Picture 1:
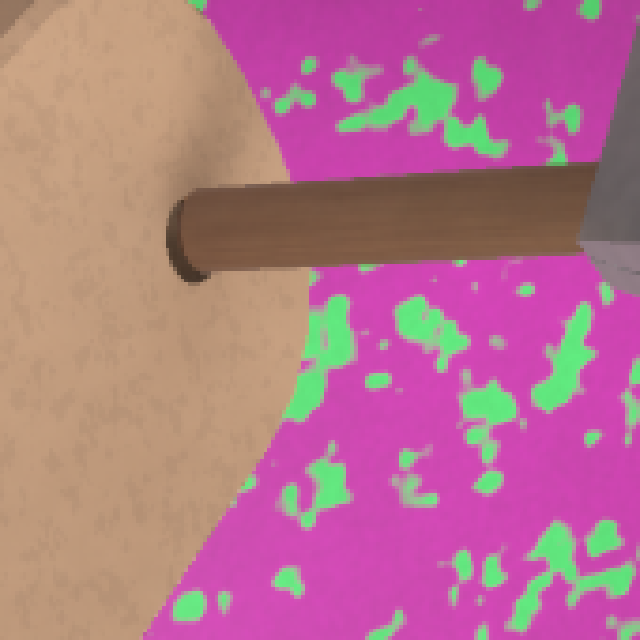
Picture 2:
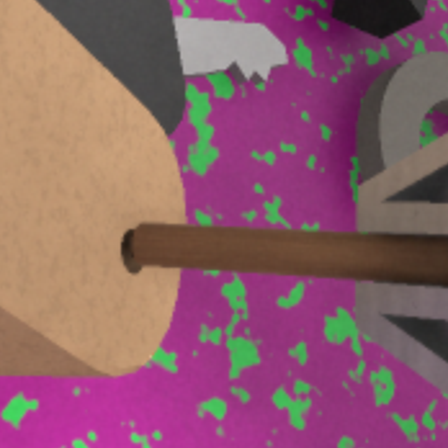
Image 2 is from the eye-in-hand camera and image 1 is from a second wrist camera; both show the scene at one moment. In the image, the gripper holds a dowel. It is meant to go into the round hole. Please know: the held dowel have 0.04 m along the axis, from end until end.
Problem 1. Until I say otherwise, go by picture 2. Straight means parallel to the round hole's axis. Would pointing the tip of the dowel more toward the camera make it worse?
Yes
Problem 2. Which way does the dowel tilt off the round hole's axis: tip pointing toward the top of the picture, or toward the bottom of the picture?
Up
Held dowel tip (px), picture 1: (190, 231)
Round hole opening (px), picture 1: (193, 240)
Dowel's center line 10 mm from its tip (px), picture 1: (378, 220)
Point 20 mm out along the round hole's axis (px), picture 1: (561, 223)
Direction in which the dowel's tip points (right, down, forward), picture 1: [-0.81, 0.14, 0.57]
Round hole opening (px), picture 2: (133, 251)
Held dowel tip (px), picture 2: (136, 243)
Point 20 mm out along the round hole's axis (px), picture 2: (337, 238)
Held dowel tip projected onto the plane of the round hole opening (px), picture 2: (133, 243)
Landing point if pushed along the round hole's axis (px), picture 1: (185, 231)
